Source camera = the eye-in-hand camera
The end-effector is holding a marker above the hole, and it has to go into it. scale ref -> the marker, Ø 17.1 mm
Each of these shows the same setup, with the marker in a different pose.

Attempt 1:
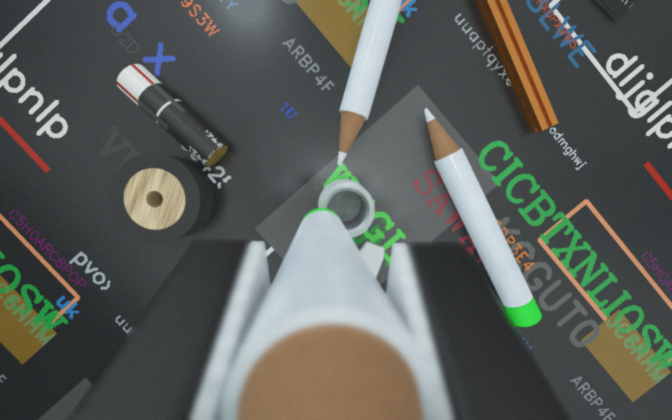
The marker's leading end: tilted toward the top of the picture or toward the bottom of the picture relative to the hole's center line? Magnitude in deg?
0 degrees
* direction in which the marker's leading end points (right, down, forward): [-0.05, -0.08, 1.00]

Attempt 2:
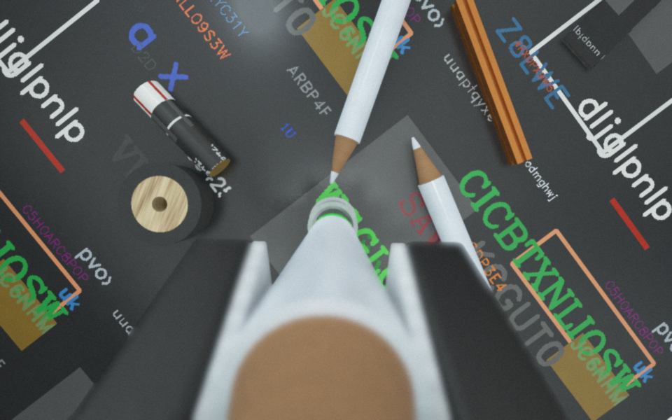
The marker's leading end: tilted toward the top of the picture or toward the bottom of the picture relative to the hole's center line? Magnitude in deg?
0 degrees
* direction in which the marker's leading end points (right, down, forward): [0.00, -0.05, 1.00]

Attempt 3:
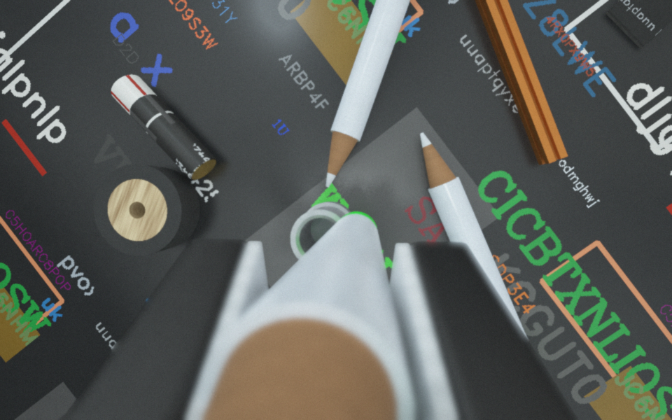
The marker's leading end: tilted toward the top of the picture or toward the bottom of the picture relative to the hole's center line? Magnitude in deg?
0 degrees
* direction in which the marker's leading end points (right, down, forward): [0.10, -0.06, 0.99]

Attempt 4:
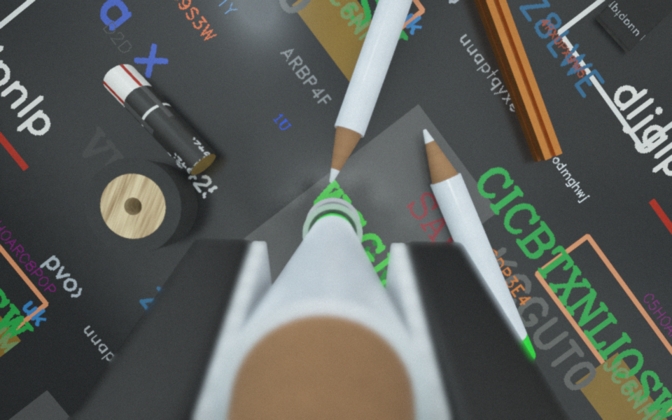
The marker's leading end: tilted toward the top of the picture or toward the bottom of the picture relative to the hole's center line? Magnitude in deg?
0 degrees
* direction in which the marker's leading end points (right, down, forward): [0.00, -0.05, 1.00]

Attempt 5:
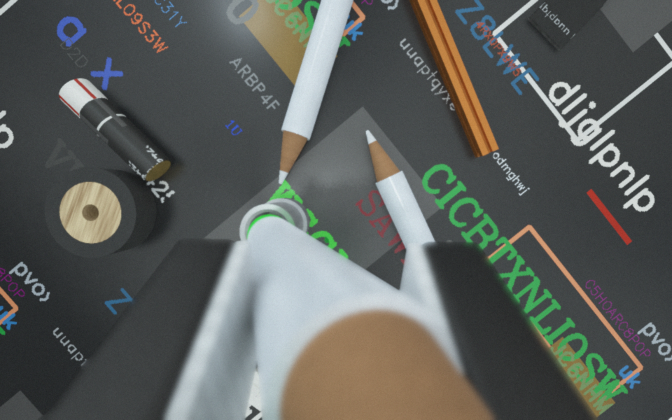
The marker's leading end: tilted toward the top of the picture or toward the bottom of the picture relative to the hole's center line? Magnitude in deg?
0 degrees
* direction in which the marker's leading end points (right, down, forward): [-0.27, -0.04, 0.96]

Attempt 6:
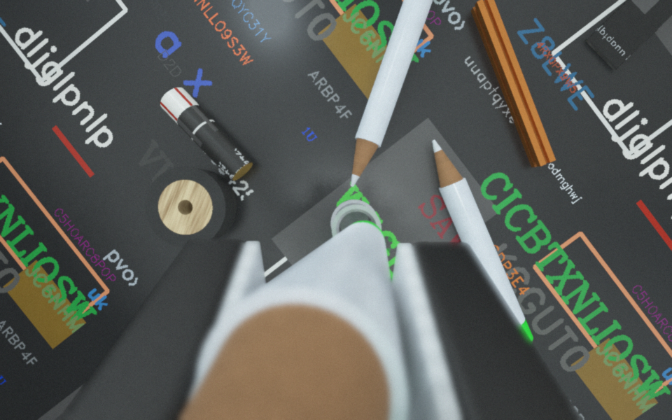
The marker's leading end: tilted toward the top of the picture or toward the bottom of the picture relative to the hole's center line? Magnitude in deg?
2 degrees down
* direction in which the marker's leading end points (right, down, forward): [0.13, -0.02, 0.99]

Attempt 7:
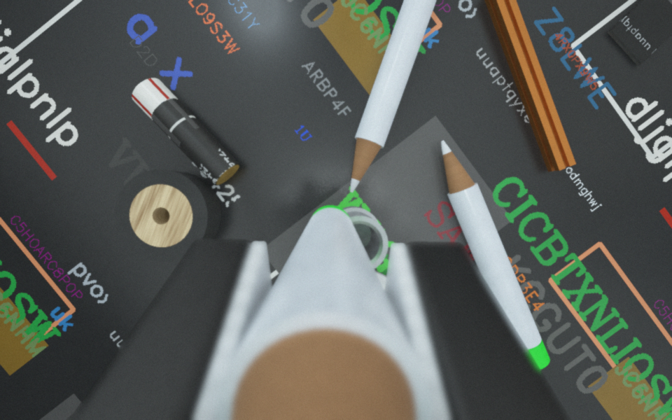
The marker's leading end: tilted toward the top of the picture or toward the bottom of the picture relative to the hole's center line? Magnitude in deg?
2 degrees up
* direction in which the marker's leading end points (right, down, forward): [-0.01, -0.09, 1.00]

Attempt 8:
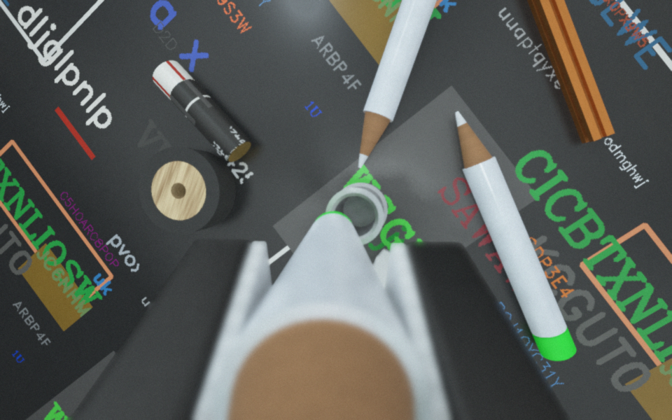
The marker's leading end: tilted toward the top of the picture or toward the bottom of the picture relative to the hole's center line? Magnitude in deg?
1 degree down
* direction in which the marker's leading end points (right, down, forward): [0.00, -0.06, 1.00]
